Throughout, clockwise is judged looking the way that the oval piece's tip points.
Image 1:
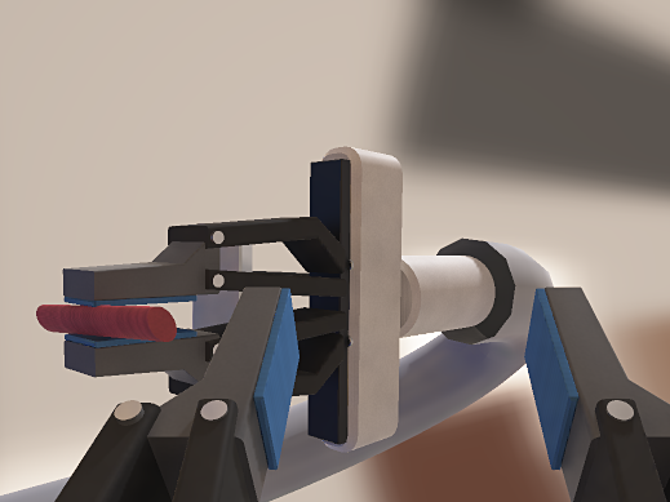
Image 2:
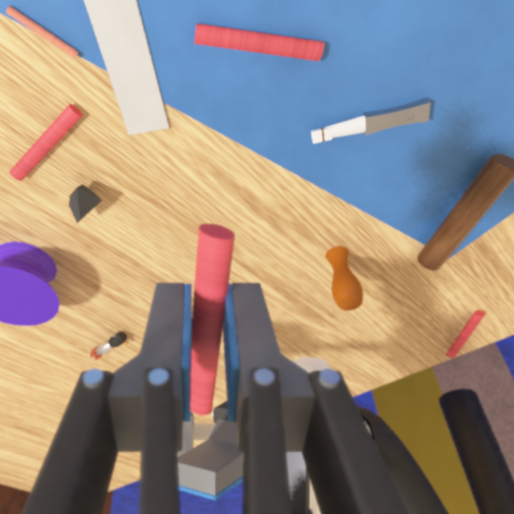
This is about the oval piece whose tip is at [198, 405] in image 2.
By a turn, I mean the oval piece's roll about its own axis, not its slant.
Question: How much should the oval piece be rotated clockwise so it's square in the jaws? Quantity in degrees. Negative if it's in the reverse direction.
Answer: -31.8
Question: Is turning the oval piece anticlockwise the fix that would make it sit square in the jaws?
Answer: yes
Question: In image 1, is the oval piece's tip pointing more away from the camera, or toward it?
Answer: toward
